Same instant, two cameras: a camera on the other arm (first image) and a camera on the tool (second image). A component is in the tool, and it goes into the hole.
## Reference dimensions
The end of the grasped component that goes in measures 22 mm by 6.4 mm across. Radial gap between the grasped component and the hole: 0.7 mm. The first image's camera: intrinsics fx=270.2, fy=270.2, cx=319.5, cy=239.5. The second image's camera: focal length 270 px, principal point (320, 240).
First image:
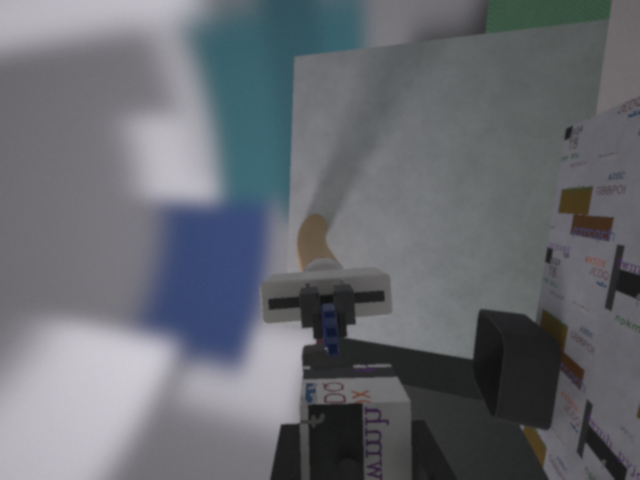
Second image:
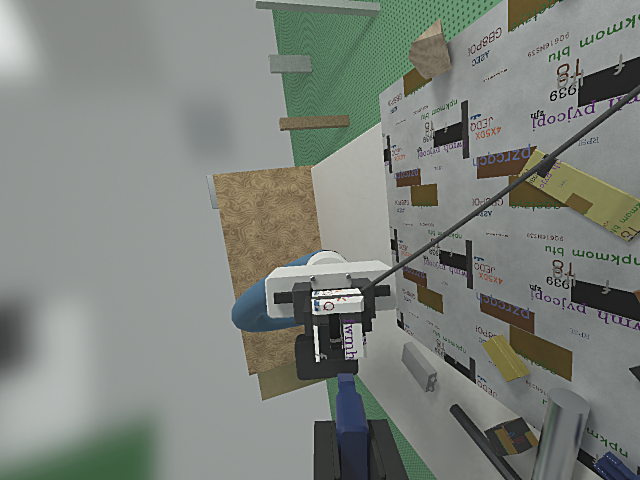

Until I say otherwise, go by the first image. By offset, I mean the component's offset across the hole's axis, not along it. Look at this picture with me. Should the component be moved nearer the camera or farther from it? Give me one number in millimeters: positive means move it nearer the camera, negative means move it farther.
-6 mm
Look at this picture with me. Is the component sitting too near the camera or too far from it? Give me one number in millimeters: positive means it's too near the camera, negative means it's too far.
+6 mm
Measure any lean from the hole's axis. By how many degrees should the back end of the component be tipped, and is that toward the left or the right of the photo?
2°, toward the right.
